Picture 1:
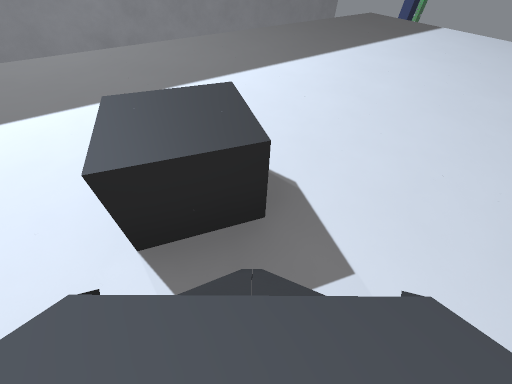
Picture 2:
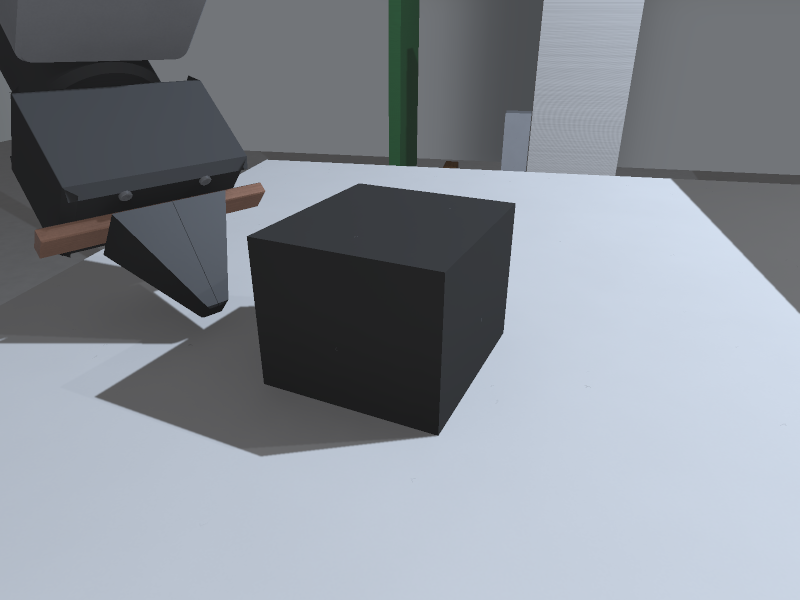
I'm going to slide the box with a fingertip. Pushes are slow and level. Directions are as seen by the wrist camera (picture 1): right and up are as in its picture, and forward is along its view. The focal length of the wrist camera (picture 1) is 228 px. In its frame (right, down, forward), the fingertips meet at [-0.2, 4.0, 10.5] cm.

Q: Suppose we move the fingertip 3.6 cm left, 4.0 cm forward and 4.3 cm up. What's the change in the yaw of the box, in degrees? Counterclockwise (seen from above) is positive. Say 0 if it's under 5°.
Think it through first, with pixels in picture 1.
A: The push goes from [251, 278] to [197, 186].
In picture 1, it goes mostly up.
The center of mass is at [187, 160]. Projected to the push's height, it's at [193, 180].
The push's line passes through the center of mass.
Pushing up, through the center of mass, slides it with almost no turn.
Answer: 0
